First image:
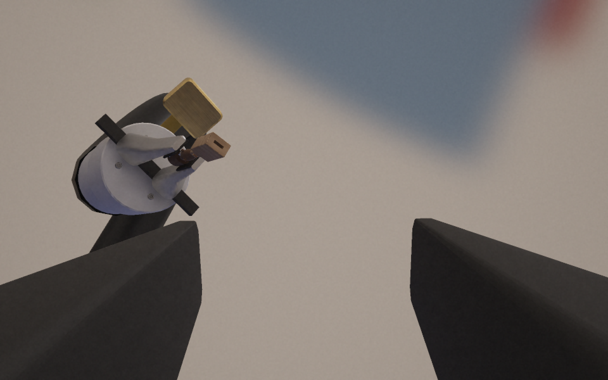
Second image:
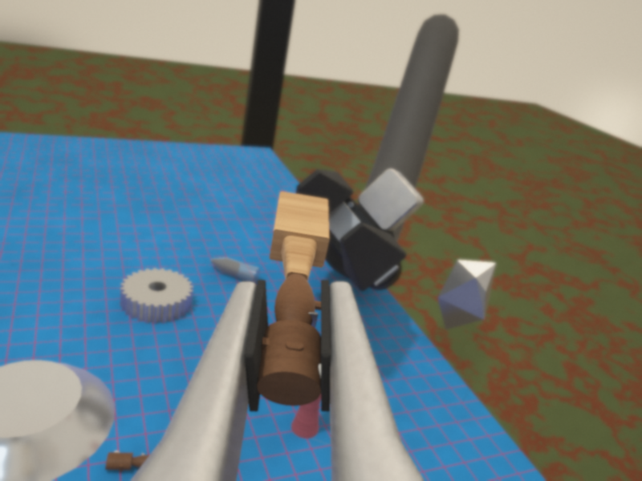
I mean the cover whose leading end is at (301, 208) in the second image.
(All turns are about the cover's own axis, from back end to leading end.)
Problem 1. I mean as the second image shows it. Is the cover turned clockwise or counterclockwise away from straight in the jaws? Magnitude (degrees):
clockwise, 10.6 deg
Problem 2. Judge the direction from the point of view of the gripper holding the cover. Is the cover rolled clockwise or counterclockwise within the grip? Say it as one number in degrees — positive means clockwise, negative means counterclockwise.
10.6
